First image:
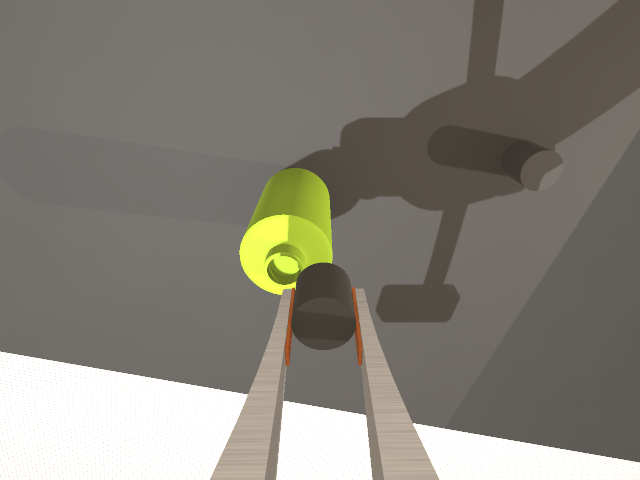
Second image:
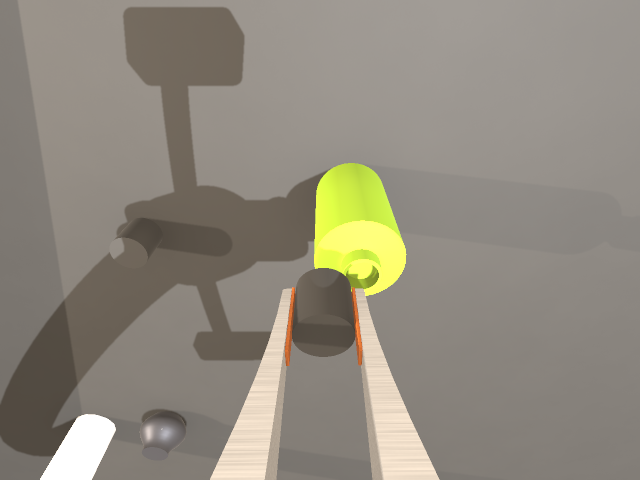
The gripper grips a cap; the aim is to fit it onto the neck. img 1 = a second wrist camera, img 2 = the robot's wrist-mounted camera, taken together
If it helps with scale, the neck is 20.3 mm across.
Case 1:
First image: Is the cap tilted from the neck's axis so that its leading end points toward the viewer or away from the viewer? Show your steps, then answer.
If it were straight, the cap would be seen about 34° from end-on
It's seen about 32° from end-on
Its rear end leans 34 - 32 = 2° toward the viewer, so its leading end points away from the viewer
Final answer: away
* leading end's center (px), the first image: (323, 286)
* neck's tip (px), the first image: (283, 270)
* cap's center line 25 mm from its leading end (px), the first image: (323, 319)
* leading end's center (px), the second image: (323, 288)
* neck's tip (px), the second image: (362, 276)
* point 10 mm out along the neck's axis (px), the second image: (364, 289)
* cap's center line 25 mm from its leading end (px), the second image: (323, 329)
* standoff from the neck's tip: 11.5 mm
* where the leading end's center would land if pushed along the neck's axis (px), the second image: (323, 274)
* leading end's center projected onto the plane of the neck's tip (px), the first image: (323, 273)
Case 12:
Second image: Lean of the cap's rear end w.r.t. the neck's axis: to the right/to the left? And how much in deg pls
0°
